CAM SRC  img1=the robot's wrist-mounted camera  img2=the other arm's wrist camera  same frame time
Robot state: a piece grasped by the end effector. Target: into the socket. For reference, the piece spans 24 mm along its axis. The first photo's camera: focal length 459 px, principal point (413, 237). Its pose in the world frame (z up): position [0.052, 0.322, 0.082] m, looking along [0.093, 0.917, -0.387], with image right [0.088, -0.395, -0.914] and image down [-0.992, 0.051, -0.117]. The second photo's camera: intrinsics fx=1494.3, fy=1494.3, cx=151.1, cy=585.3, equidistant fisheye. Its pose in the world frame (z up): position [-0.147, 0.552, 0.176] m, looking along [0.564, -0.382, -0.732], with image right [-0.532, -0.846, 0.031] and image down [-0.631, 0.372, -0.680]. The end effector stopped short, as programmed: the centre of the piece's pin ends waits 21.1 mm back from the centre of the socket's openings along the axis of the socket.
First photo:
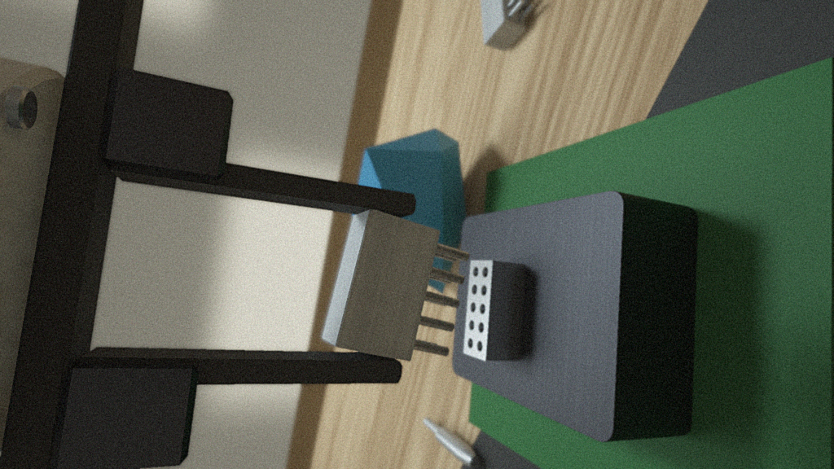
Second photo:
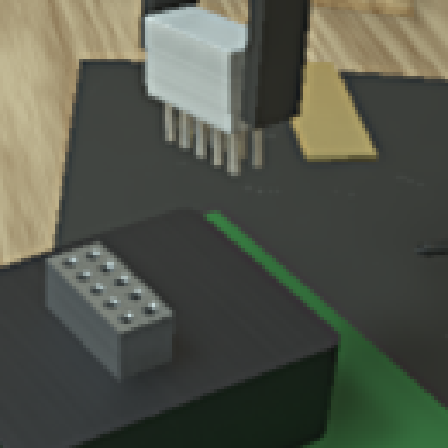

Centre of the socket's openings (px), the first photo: (477, 308)
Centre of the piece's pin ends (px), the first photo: (451, 302)
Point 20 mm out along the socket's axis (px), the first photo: (412, 303)
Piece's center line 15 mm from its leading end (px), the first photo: (388, 286)
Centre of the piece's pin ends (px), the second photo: (214, 151)
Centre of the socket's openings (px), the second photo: (108, 285)
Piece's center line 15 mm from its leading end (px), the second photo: (212, 76)
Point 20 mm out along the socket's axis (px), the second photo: (110, 194)
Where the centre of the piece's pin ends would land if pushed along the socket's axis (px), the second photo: (207, 245)
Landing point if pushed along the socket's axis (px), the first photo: (530, 308)

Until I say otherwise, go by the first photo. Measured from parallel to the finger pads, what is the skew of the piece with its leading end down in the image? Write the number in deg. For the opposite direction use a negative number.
+9

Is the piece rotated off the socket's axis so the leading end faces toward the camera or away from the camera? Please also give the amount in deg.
Away, 1°

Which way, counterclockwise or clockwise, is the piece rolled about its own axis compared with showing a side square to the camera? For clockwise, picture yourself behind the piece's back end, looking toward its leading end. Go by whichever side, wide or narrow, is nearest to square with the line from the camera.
Counterclockwise

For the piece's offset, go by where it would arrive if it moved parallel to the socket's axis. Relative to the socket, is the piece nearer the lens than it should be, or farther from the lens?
Nearer

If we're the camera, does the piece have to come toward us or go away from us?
away from us

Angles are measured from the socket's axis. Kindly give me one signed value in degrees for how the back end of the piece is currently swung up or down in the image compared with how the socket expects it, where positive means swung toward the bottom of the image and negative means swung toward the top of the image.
-9°

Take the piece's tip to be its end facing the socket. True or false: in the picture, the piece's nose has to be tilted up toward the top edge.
True

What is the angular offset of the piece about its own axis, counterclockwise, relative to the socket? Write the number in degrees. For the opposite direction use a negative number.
+1

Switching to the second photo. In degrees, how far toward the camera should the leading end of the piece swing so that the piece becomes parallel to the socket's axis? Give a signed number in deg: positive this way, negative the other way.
-8

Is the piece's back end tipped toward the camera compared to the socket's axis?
No

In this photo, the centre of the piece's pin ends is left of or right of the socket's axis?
Right

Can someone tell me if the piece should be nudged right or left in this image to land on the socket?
It should be nudged left.
